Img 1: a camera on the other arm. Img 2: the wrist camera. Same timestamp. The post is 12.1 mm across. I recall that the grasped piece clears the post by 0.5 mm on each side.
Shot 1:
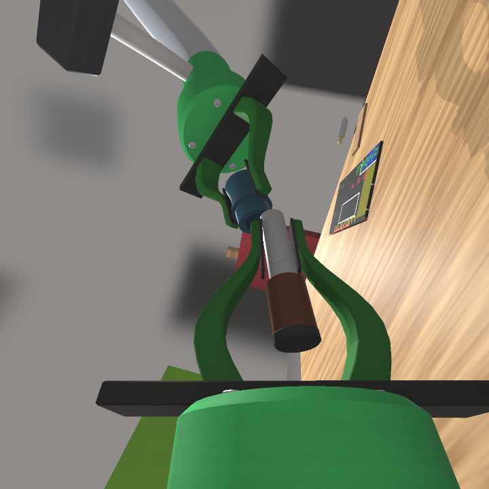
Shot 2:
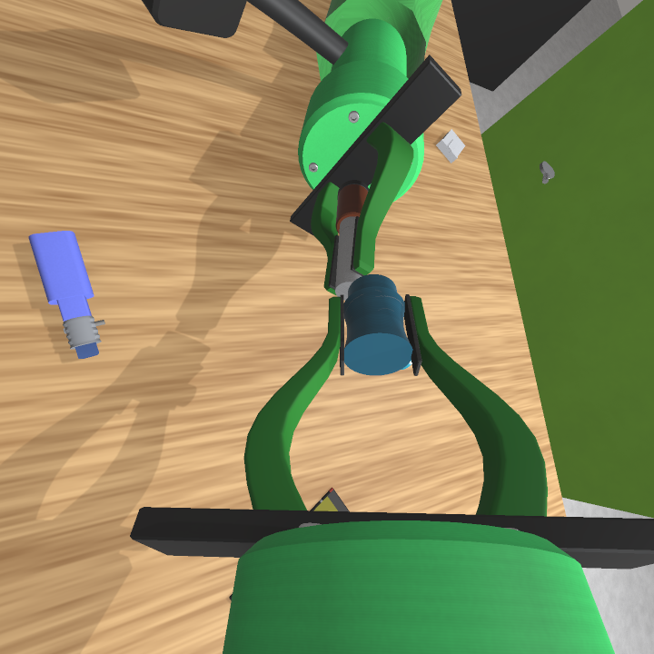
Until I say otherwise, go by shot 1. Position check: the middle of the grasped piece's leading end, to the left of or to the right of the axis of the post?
Left
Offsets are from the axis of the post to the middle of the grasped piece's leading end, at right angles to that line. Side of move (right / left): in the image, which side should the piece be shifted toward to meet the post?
Right
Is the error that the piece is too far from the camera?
Yes
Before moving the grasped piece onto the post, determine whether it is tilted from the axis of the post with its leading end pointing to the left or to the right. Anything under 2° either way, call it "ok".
Right
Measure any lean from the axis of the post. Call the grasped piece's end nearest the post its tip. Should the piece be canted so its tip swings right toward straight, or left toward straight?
Left
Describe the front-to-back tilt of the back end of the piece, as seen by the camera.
Leaning toward the camera
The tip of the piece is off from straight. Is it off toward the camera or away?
away
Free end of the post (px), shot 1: [271, 218]
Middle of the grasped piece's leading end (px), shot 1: [256, 222]
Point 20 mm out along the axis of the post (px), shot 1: [266, 194]
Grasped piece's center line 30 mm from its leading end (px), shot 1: [244, 186]
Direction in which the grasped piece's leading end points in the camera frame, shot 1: [0.21, 0.76, -0.61]
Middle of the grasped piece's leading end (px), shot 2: [372, 292]
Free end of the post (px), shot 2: [350, 291]
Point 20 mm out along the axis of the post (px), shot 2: [348, 333]
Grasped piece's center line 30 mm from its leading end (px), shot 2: [377, 353]
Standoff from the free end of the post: 2.7 mm
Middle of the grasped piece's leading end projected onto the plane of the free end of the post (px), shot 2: [372, 287]
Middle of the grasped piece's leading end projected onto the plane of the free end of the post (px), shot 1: [256, 225]
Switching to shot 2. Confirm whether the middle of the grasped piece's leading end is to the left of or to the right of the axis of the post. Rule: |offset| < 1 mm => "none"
Right
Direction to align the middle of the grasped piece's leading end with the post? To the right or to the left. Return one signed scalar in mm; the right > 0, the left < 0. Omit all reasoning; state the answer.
-8.6
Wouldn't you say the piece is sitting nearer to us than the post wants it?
Yes
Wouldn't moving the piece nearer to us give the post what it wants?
No
